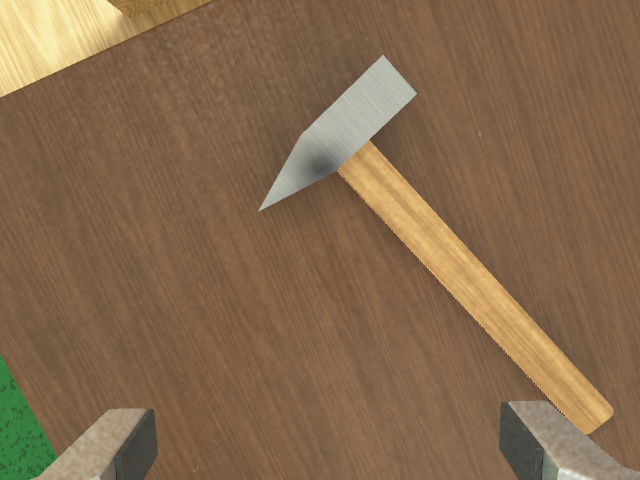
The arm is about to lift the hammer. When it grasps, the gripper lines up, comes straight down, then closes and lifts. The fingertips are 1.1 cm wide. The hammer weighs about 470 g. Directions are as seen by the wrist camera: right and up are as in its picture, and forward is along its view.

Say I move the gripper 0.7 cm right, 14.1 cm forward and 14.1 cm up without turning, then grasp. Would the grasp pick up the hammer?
No

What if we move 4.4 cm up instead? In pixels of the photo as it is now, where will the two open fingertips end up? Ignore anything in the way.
(156, 223) and (499, 215)

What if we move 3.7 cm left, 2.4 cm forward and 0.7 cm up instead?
(48, 367) and (320, 361)

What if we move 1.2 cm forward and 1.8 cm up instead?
(174, 335) and (479, 329)

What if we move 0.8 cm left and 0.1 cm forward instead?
(120, 428) and (457, 422)

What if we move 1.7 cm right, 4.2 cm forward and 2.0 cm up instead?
(264, 305) and (500, 300)

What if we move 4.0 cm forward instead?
(205, 374) and (445, 369)

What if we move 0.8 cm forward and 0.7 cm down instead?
(169, 445) and (484, 439)
